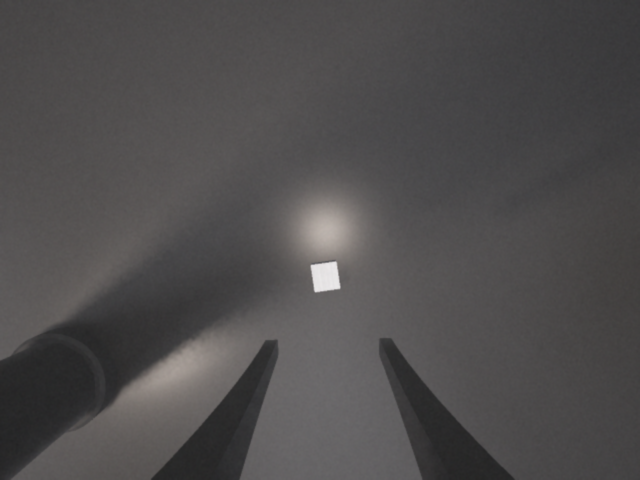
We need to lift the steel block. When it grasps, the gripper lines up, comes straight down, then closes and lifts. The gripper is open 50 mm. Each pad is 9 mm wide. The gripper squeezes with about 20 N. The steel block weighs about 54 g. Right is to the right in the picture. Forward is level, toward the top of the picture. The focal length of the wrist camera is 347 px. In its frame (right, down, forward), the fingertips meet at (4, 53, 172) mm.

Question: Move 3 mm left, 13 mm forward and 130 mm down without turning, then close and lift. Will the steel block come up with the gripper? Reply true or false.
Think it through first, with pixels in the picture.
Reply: Open fingertips: (295, 276) and (352, 275)
Their height above the table: 7 mm
Way in: clear.
The fingers overlap it by 7 mm from their tips.
Width at the pads: 22 mm
Once gripped, the pads press on it about 5° from head-on.
Weight: about 54 g
Center of mass: (325, 275), 1 mm horizontally from the middle of where it's gripped
The pads can hold that.
Answer: true
